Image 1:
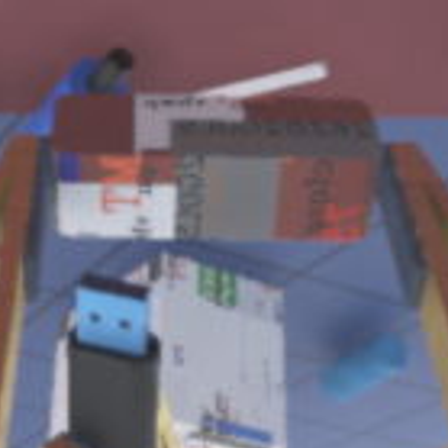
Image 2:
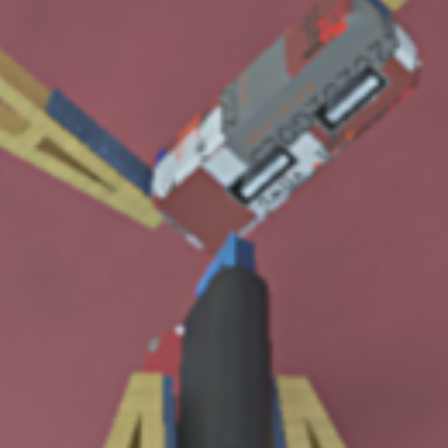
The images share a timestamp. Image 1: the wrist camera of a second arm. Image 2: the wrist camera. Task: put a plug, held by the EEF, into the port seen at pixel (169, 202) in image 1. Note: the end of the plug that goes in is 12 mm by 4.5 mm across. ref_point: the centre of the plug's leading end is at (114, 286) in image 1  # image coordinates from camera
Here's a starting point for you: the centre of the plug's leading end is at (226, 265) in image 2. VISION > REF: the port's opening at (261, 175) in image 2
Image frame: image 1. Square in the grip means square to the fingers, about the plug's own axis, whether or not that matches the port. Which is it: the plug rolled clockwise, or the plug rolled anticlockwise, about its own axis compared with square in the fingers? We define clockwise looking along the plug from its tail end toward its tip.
clockwise

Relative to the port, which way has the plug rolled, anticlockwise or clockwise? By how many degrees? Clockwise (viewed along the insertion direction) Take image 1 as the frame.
anticlockwise, 17°

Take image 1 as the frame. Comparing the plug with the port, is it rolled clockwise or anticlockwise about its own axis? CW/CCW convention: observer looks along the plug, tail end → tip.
anticlockwise

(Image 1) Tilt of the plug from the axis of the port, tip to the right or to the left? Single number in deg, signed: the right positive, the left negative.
0

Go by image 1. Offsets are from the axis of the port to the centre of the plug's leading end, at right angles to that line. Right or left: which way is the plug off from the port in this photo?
It's off to the left.

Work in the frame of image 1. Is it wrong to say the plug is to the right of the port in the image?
Yes

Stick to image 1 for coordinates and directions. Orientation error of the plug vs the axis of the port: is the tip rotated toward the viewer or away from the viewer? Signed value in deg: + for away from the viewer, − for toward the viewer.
0

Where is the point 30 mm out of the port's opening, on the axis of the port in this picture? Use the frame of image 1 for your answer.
(164, 342)

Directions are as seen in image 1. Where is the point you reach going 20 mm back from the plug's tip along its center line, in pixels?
(113, 373)

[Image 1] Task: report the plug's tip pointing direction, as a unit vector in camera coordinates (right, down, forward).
[0.01, -0.85, -0.52]

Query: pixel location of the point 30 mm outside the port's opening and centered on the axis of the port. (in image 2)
(264, 271)

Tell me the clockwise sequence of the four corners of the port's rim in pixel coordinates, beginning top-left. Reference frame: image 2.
(225, 189), (278, 142), (298, 160), (245, 206)

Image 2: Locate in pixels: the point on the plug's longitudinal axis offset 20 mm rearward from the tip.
(225, 337)

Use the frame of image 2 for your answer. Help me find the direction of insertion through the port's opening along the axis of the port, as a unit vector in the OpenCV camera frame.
[0.07, -0.61, 0.79]

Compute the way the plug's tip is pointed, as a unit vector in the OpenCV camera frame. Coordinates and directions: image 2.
[0.06, -0.61, 0.79]

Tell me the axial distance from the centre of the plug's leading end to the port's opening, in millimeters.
18.1 mm

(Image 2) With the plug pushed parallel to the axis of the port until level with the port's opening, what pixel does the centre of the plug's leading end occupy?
(227, 209)

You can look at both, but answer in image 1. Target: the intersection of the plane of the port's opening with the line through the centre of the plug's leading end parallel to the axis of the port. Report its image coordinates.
(114, 200)
